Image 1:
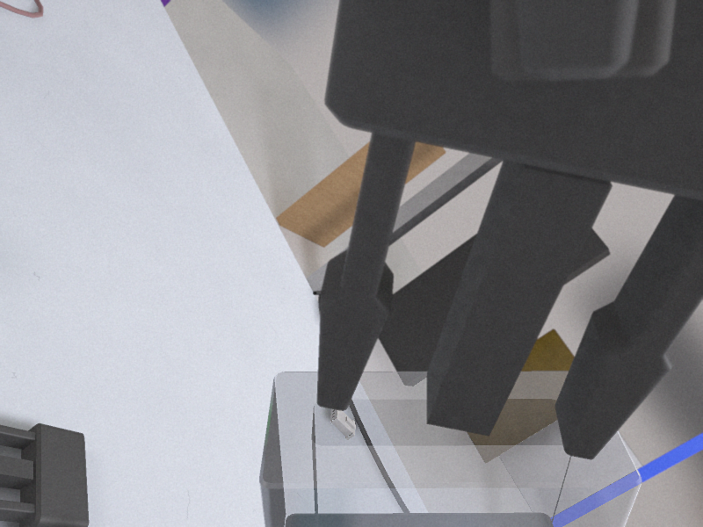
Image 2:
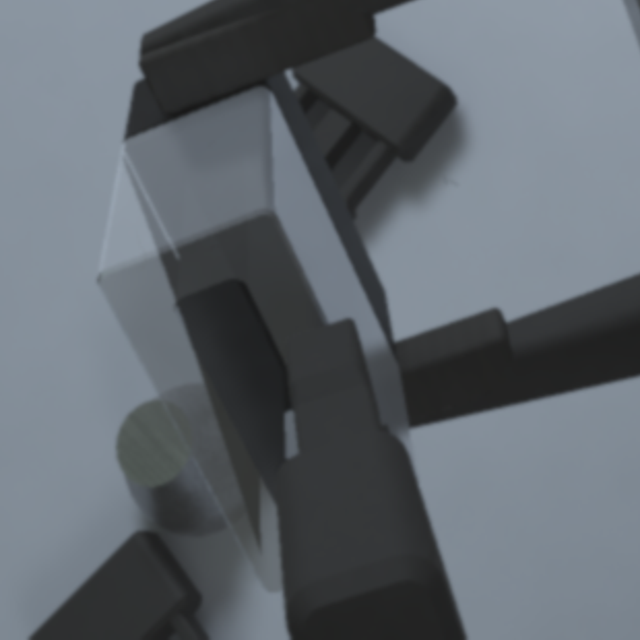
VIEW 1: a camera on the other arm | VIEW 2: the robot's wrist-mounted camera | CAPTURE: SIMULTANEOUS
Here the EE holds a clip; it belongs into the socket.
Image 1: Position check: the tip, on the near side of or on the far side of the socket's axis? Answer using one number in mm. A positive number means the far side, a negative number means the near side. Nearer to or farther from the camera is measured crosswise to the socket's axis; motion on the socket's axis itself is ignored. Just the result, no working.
-8
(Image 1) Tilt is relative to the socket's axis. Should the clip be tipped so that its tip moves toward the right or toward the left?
Its tip should move toward the right.
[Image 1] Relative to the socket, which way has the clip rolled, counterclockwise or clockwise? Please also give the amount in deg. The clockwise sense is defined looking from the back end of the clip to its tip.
6.0° clockwise
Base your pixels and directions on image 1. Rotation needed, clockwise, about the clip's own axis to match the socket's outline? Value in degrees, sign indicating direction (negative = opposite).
-6.0
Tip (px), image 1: (455, 406)
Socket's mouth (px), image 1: (441, 421)
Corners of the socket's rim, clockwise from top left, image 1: (313, 399), (560, 398), (580, 445), (310, 445)
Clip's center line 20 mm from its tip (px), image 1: (525, 238)
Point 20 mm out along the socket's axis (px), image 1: (458, 279)
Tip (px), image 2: (361, 461)
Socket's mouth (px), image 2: (269, 413)
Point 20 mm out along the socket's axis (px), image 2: (273, 559)
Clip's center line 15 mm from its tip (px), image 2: (380, 551)
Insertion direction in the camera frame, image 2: [-0.04, -0.35, 0.94]
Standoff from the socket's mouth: 11 mm
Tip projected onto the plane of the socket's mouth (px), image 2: (353, 389)
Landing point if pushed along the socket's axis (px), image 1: (445, 481)
